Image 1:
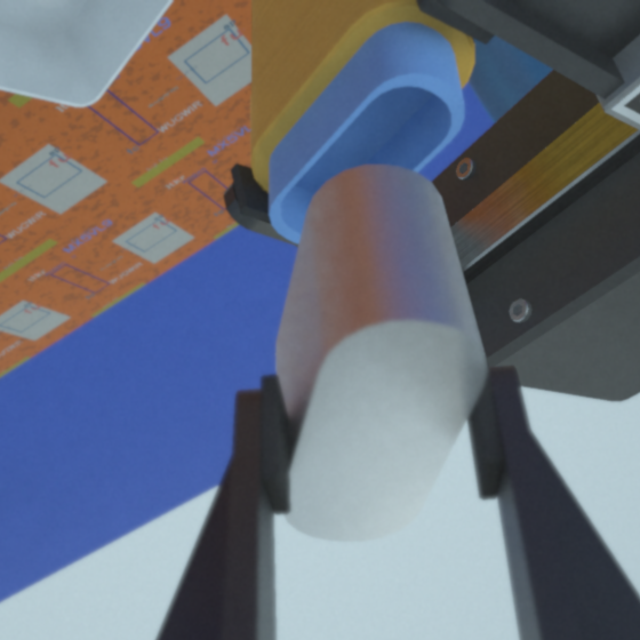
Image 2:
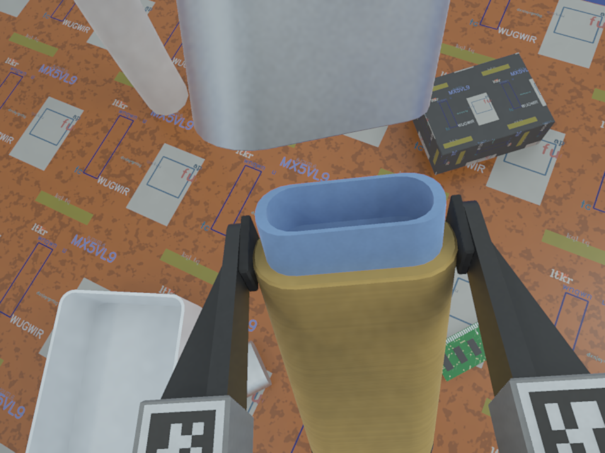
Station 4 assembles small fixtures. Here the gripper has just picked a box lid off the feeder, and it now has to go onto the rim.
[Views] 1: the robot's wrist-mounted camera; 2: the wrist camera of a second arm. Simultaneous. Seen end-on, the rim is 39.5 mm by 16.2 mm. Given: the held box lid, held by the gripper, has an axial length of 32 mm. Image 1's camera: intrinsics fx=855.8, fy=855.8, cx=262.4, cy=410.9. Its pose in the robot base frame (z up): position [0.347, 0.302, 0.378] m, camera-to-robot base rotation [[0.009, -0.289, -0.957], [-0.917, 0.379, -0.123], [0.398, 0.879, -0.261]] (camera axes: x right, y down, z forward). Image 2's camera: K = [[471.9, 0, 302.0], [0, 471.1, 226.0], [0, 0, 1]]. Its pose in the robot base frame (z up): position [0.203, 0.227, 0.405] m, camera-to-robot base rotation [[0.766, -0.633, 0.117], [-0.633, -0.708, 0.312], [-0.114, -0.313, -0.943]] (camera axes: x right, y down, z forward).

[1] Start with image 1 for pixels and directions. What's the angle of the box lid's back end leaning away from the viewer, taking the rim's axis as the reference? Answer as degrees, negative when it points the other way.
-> -10

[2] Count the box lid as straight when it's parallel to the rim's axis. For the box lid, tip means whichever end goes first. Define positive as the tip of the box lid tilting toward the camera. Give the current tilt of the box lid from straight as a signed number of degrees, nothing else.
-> -10

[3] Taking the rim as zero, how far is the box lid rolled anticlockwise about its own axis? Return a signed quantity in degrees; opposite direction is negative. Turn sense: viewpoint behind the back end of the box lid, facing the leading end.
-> 24

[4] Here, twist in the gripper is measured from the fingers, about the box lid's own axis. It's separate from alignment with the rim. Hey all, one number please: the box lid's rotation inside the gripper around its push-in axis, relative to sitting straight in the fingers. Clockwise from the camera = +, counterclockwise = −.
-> 18°

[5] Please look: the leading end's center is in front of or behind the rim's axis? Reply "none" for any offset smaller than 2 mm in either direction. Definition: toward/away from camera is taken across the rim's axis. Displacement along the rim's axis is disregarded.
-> Behind

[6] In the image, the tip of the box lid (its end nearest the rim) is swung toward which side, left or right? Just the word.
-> left

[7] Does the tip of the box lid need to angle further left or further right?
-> Further right
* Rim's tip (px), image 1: (361, 169)
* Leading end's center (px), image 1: (353, 288)
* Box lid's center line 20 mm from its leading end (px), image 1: (366, 381)
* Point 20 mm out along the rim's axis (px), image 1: (369, 262)
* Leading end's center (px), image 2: (316, 111)
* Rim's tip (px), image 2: (348, 202)
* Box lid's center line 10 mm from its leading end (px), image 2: (318, 54)
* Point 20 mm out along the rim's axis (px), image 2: (340, 119)
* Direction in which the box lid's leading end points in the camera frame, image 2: [-0.02, 0.78, 0.62]
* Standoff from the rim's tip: 22.2 mm
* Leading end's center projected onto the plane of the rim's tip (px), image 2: (328, 204)
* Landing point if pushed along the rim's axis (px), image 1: (345, 185)

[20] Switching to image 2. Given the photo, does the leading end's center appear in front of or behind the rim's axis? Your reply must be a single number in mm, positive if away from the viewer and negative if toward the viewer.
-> 0.1

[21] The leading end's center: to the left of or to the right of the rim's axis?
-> Left

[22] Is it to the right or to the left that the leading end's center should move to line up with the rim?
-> Right
